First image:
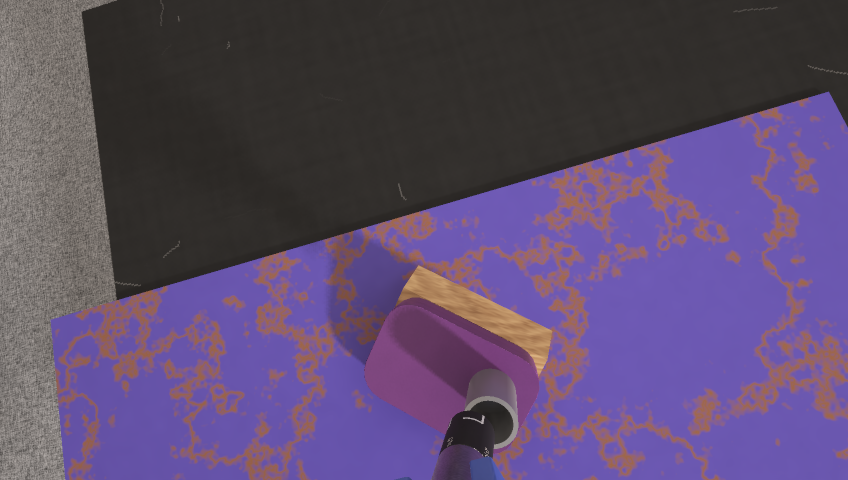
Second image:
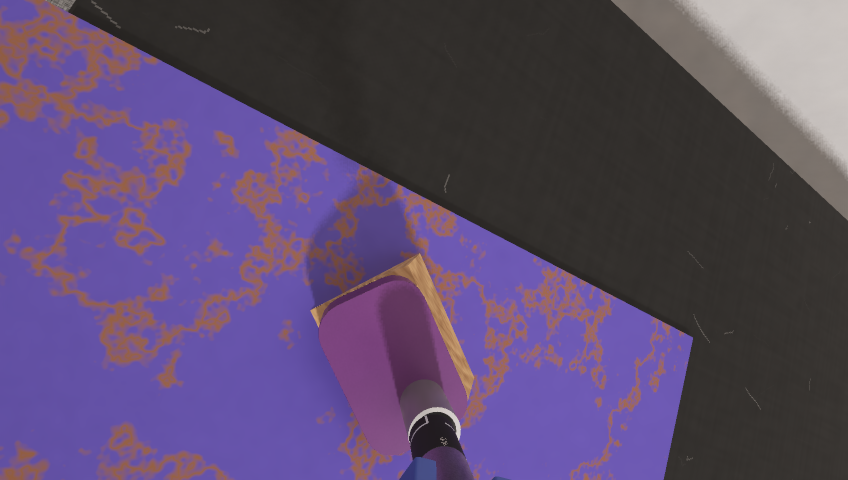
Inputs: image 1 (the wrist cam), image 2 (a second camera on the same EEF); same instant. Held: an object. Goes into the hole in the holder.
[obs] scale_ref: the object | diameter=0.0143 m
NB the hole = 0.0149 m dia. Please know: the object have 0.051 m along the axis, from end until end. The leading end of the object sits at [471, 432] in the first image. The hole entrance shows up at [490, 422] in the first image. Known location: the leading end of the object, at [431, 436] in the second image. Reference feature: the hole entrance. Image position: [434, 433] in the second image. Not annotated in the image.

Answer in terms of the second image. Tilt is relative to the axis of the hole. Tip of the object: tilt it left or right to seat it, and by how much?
Left by 2°
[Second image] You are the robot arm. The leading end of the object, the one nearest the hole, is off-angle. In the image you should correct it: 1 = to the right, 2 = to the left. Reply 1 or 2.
2
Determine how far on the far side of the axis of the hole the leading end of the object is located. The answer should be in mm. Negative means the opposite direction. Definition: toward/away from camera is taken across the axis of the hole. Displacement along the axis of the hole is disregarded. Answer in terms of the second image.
-5.5
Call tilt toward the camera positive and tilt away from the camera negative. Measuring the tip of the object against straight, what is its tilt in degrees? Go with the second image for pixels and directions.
-2°
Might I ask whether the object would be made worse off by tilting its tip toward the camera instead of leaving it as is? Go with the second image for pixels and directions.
No
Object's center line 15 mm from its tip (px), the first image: [464, 464]
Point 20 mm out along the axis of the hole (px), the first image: [487, 461]
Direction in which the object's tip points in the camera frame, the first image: [0.25, -0.10, 0.96]
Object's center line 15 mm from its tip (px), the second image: [440, 466]
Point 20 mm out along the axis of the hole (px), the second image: [449, 472]
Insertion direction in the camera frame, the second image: [-0.17, -0.07, 0.98]
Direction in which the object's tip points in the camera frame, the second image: [-0.13, -0.05, 0.99]
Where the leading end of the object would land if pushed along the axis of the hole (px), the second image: [426, 420]
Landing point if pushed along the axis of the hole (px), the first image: [473, 416]
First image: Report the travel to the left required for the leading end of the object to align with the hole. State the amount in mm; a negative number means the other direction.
-5.5
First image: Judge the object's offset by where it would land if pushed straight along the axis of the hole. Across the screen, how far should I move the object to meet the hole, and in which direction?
5.5 mm to the right
